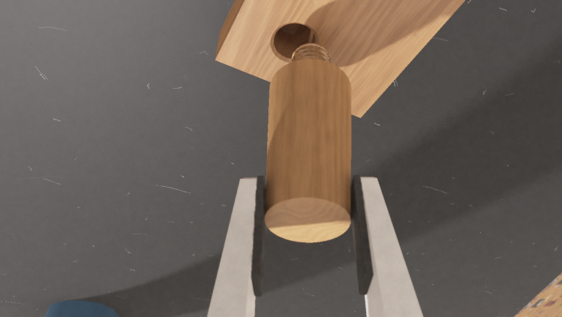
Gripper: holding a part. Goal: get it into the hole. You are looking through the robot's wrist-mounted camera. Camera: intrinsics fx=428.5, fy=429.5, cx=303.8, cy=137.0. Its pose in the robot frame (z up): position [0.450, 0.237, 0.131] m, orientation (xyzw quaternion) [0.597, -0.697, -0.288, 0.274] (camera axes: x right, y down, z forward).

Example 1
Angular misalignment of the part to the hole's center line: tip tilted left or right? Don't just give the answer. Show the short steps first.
Tip at (311, 58)
50 mm back along its center line: (309, 151)
If it were straight, that would be at (318, 149)
The difference has a component of 9.7 px left
At about 3.01 px/mm, that's 9.7 / 3.01 = 3.2 mm
Its tail end leans asin(3.2 / 50) = 4° that way, so its tip points right
=> Right

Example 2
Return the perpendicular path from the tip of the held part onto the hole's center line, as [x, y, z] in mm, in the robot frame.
[4.5, 6.0, 0.0]

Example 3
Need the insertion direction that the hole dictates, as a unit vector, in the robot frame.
[0.00, 0.00, -1.00]

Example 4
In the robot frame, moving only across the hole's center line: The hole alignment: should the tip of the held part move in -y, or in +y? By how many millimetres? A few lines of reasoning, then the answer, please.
Move right ≈ -6.3 mm, along [-0.09, -1.00, 0.00]
Move away from the camera ≈ -4.0 mm, along [-1.00, 0.09, 0.00]
y: -6.3 × -1.0 + -4.0 × 0.09 = 5.9 mm
=> +y, 5.9 mm

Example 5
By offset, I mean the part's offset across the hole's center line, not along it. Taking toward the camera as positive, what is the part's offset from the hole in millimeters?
-4.0 mm

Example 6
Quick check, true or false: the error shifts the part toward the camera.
False

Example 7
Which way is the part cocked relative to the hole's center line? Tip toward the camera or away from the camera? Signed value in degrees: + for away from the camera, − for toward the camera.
-1

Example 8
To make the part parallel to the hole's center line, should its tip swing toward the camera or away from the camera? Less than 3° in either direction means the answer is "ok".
ok

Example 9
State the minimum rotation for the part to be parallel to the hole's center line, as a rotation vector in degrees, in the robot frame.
[4, 1, 0]
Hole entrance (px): (294, 43)
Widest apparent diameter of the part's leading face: 35 px
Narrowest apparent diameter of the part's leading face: 28 px
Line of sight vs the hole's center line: 34°
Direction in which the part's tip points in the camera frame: [0.02, -0.75, 0.66]
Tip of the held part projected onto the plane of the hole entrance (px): (310, 50)
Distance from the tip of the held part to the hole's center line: 7.5 mm
